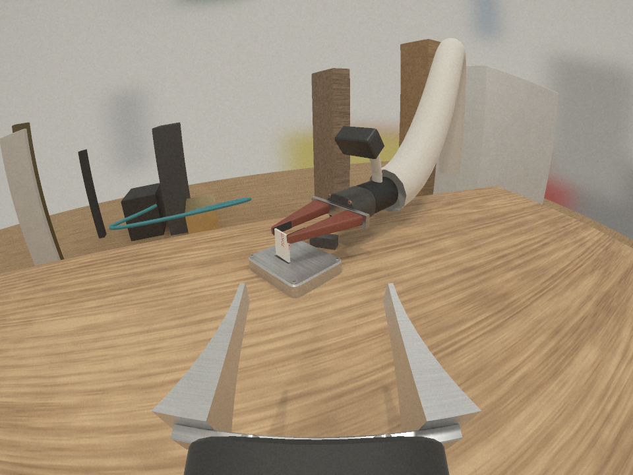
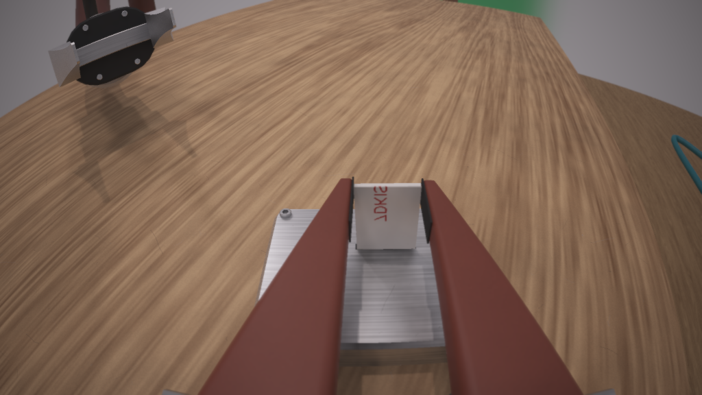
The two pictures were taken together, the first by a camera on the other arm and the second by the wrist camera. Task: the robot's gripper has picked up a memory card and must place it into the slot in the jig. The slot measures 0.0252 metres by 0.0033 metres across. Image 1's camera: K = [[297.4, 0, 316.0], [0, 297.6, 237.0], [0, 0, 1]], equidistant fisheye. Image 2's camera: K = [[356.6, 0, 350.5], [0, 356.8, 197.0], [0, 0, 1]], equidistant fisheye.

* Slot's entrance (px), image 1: (282, 259)
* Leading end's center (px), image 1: (282, 258)
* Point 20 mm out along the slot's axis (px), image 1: (280, 242)
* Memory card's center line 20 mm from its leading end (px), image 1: (282, 242)
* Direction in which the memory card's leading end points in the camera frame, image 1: [-0.01, 0.89, 0.46]
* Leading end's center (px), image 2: (386, 247)
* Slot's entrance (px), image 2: (385, 246)
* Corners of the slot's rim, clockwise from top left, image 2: (355, 243), (415, 242), (416, 248), (355, 249)
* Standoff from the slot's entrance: 1 mm
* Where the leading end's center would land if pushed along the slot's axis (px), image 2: (386, 248)
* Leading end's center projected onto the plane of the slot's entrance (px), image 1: (283, 258)
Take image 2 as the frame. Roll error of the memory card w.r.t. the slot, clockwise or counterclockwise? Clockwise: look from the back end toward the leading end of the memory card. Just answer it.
Clockwise
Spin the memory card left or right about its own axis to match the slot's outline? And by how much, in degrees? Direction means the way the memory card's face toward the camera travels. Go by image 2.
3° right
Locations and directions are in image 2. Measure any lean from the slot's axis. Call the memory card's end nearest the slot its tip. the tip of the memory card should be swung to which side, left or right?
left
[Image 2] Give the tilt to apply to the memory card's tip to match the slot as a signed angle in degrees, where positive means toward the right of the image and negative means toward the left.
-2°
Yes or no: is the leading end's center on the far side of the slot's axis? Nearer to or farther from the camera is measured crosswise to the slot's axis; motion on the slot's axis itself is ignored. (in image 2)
No
